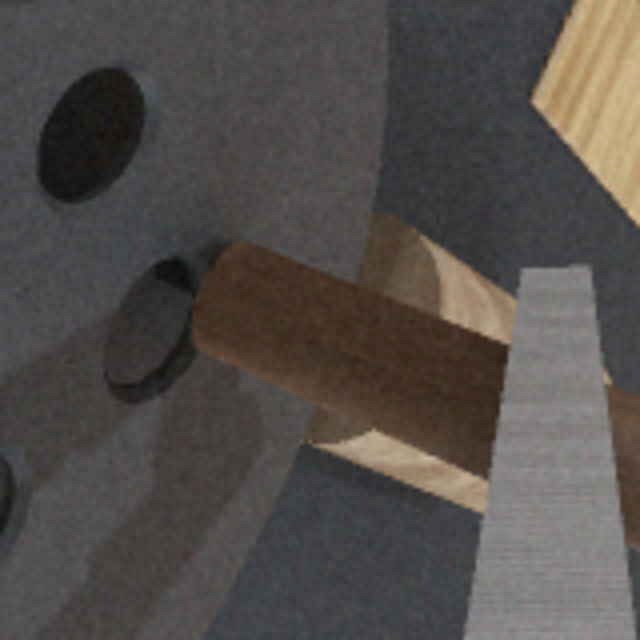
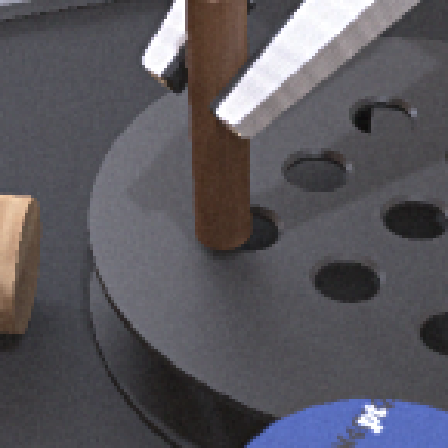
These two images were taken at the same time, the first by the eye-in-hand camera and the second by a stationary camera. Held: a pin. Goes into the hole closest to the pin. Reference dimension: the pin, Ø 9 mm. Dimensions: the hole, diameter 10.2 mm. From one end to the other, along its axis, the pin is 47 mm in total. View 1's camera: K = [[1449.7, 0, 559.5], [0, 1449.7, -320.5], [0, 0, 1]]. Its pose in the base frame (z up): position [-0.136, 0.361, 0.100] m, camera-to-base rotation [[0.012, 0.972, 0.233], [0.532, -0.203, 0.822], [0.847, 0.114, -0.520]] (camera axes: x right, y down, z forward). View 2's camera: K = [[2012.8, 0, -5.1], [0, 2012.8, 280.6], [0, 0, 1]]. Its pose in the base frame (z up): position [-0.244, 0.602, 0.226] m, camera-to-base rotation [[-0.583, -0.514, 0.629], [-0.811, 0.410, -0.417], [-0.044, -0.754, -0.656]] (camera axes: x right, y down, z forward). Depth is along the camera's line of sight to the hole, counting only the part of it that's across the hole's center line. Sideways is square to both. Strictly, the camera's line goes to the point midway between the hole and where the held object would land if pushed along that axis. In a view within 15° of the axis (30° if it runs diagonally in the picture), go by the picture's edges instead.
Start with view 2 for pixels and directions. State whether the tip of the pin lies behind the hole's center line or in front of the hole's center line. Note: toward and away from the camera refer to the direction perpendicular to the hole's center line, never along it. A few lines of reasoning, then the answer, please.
View 2: tip at (222, 231), hole at (247, 227)
View 1: tip at (229, 297), hole at (161, 326)
Let g be the gap along the axis, d the offset away from view 2's camera, and s the offset to the right in view 2
s ≈ -3.9 mm
In view 2 it looks -0.7 mm out along the axis: 0.77 g + 0.64 d = -0.7
In view 1 it looks -4.1 mm across the axis (down is positive): 0.99 d + 0.11 s = -4.1
Solving: g = 2.2 mm, d = -3.7 mm
So: in front
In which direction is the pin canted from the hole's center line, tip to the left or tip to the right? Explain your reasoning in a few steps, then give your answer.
Tip at (222, 231)
30 mm back along its center line: (218, 79)
If it were straight, that would be at (229, 76)
The difference has a component of 10.5 px to the left
At about 6.72 px/mm, that's 10.5 / 6.72 = 1.6 mm
Its tail end leans asin(1.6 / 30) = 3° that way, so its tip points to the right
So: right
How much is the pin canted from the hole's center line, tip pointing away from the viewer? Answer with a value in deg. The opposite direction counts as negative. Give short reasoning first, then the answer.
Tip at (222, 231)
30 mm back along its center line: (218, 79)
If it were straight, that would be at (229, 76)
The difference has a component of 2.3 px toward the viewer
At about 3.88 px/mm, that's 2.3 / 3.88 = 0.6 mm
Its tail end leans asin(0.6 / 30) = 1° that way, so its tip points away from the viewer
So: 1
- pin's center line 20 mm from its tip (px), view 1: (429, 382)
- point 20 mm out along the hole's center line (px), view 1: (353, 421)
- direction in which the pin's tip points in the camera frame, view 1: [-0.87, -0.12, 0.47]
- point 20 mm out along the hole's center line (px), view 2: (252, 128)
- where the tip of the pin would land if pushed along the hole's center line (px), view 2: (222, 241)
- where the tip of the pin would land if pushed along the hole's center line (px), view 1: (210, 288)
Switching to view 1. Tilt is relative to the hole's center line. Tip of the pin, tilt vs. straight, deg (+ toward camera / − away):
3°
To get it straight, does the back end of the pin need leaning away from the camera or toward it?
Toward the camera
